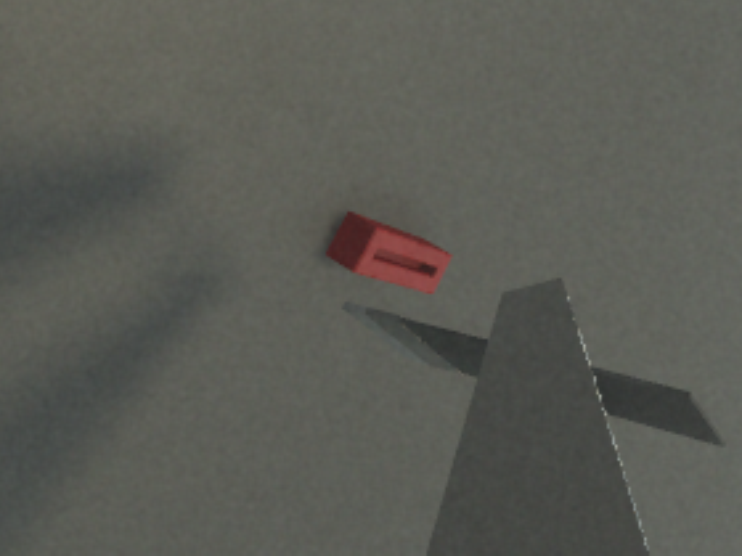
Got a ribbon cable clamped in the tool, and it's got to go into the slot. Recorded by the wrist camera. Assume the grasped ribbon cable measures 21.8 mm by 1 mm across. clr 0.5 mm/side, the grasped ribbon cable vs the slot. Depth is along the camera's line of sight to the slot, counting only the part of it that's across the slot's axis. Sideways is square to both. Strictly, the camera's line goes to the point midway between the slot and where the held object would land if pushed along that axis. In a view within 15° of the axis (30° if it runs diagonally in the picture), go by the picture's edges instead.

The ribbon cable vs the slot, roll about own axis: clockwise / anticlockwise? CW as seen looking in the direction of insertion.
clockwise
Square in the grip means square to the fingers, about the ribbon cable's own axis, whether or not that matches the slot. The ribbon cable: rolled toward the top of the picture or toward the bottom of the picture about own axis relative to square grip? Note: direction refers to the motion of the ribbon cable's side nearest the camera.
down
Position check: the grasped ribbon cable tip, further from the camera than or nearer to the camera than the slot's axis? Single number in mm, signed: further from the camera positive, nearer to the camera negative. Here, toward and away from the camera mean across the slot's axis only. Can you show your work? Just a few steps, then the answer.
Tip at [378, 332], slot at [407, 263]
Gap along the axis ≈ 20.3 mm
Pushed straight in, it lands at [291, 271]
Its miss has a component of 93.1 px nearer to the camera
Scale that way ≈ 3.14 px/mm
Offset = 93.1 / 3.14 = 29.6 mm
Final answer: -29.6
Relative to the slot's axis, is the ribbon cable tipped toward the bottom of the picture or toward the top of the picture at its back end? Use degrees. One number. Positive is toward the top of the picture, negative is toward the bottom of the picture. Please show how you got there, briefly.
Tip at [378, 332]
50 mm back along its center line: [698, 418]
If it were straight, that would be at [669, 534]
The difference has a component of 113.8 px toward the top of the picture
At about 8.94 px/mm, that's 113.8 / 8.94 = 12.7 mm
Its back end leans asin(12.7 / 50) = 15° that way, so its tip points toward the bottom of the picture
Final answer: 15
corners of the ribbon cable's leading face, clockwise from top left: [345, 301], [411, 353], [408, 359], [342, 308]
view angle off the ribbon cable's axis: 56 deg
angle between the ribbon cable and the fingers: 59 deg
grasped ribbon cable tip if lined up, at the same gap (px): [488, 313]
